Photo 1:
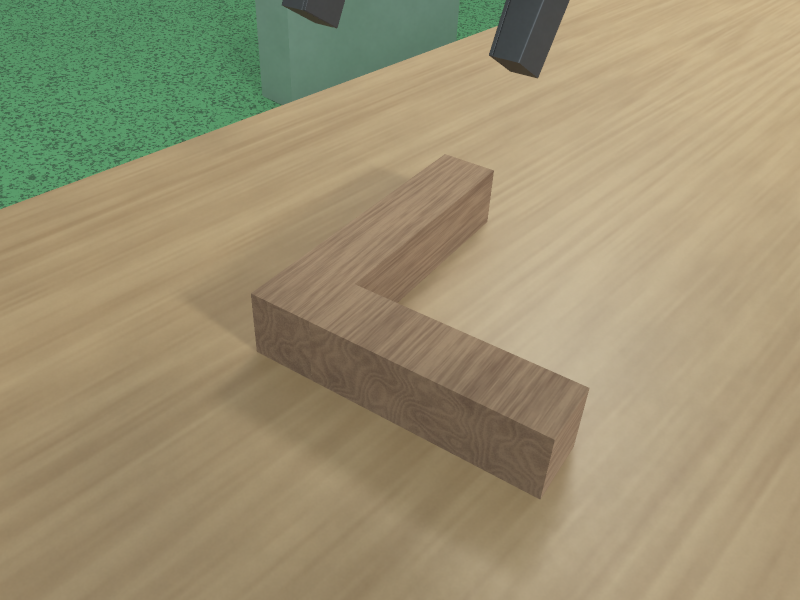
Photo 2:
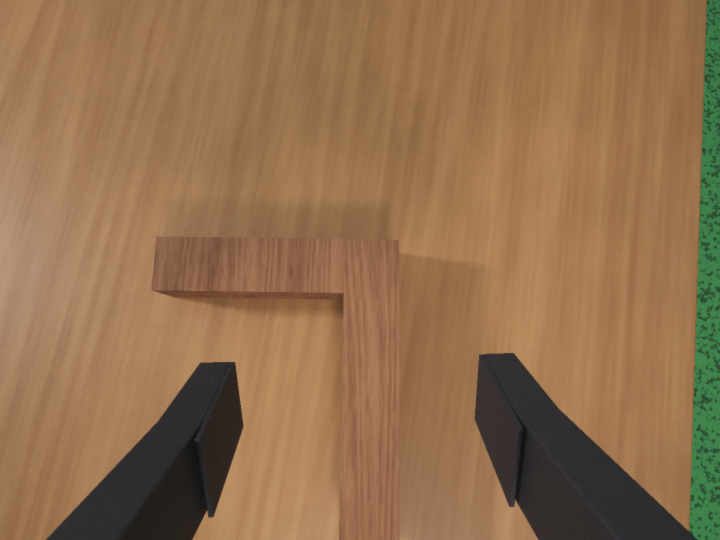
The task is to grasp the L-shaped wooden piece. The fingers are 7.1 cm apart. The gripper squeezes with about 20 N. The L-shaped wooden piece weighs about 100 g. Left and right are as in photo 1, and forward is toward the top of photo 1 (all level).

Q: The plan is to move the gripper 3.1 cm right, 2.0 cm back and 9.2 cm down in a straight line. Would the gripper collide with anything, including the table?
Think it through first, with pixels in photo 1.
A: Path of the gripper's tip: (406, 40) to (473, 289)
Height above the table: 10.6 cm to 1.4 cm
After 7.8 cm, a finger hits the L-shaped wooden piece at (391, 215).
Answer: Yes.
